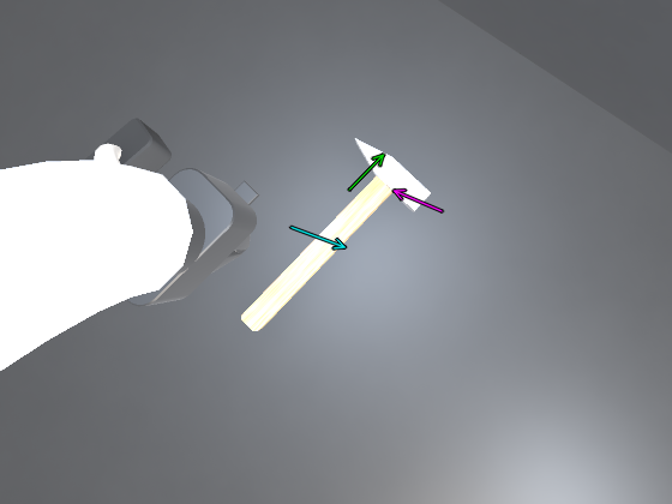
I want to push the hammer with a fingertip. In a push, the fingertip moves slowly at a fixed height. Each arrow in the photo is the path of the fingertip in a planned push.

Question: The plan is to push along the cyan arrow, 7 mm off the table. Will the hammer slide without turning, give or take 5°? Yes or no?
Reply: No
